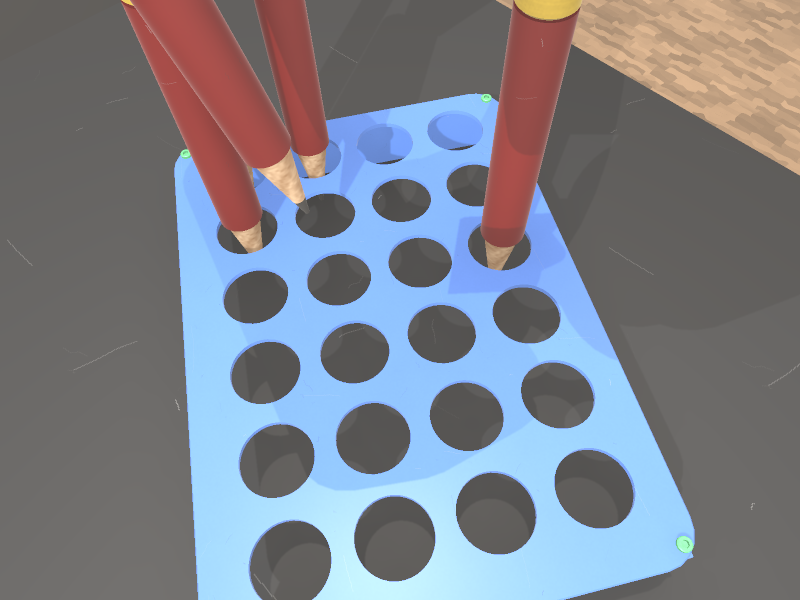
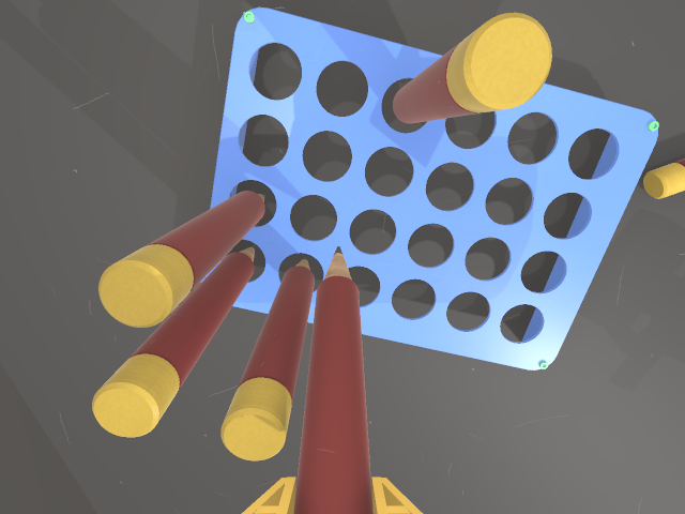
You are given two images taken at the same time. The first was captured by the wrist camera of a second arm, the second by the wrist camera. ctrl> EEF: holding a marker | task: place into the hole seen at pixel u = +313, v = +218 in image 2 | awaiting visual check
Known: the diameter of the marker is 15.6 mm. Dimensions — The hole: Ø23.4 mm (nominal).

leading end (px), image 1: [307, 211]
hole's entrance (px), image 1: [325, 213]
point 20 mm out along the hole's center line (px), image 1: [317, 178]
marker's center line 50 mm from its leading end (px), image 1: [244, 112]
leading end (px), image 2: [338, 247]
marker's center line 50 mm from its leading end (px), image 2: [337, 319]
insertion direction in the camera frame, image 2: [0.00, -0.29, 0.96]
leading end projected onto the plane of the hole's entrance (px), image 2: [339, 236]
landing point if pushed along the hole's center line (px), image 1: [315, 245]
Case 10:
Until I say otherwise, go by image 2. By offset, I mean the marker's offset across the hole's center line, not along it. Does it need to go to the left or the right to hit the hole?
left
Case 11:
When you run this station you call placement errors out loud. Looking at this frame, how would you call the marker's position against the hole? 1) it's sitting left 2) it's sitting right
2
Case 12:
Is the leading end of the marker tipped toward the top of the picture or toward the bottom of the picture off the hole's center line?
up
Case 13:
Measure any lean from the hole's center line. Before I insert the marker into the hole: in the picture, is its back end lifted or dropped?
Dropped
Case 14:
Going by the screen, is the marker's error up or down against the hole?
The error is down on the screen.
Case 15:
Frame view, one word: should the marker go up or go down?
up
